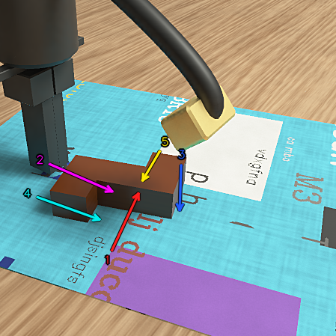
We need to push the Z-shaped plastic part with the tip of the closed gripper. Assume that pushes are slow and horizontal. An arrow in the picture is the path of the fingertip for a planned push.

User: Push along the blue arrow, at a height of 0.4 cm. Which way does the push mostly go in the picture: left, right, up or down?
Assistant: down

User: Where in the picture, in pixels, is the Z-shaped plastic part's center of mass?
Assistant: (121, 185)

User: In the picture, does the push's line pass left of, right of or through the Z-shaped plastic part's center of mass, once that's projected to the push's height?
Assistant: Right of it

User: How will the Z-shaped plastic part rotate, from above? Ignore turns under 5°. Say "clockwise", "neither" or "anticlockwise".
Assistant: clockwise
